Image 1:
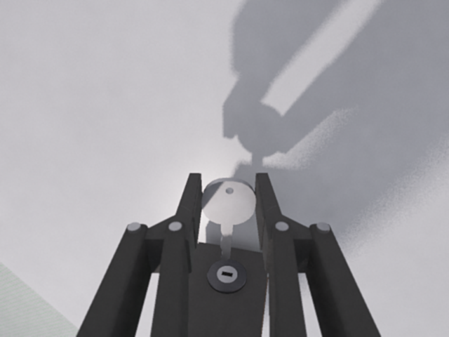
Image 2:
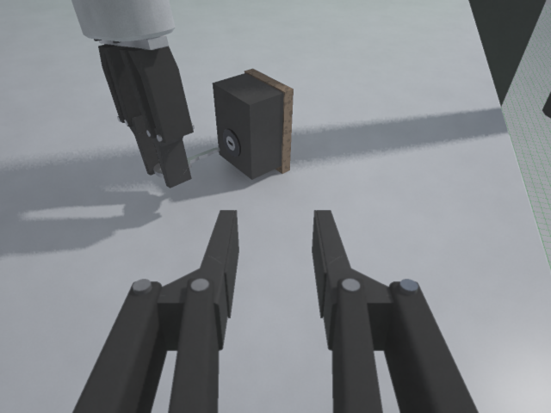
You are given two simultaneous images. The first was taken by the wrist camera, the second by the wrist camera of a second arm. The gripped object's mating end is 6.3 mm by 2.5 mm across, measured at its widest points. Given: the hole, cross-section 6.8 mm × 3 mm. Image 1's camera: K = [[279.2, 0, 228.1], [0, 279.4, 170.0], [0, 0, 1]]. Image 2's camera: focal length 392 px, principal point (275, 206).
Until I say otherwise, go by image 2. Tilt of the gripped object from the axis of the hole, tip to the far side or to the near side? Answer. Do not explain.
Near side
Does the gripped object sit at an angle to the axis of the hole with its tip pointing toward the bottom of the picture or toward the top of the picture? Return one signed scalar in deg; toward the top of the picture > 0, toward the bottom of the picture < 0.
-1
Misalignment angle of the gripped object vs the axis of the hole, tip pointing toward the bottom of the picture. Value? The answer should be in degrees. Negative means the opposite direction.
1
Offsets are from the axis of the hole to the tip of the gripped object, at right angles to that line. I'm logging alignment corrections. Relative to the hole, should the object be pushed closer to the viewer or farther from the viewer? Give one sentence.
It should be pushed farther from the viewer.
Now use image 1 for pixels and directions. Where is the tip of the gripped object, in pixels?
(224, 259)
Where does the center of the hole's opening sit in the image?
(227, 274)
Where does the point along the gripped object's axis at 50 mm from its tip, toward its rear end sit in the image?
(229, 188)
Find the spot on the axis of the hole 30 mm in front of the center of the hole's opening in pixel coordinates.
(228, 237)
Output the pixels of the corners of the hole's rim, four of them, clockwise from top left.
(222, 271), (233, 273), (232, 277), (221, 275)
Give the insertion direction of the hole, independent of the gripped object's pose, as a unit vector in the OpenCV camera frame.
[-0.02, 0.86, 0.51]
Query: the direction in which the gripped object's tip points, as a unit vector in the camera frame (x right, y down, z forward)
[-0.06, 0.86, 0.50]
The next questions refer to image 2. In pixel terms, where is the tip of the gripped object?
(219, 149)
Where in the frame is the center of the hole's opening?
(230, 143)
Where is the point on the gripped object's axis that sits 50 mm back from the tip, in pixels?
(162, 170)
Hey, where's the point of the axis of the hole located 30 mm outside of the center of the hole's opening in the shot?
(199, 155)
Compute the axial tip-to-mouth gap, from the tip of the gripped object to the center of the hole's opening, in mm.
13 mm
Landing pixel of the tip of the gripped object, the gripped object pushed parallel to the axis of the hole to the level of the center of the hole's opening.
(231, 143)
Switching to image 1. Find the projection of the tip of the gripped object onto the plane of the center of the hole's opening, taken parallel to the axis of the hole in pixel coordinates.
(224, 274)
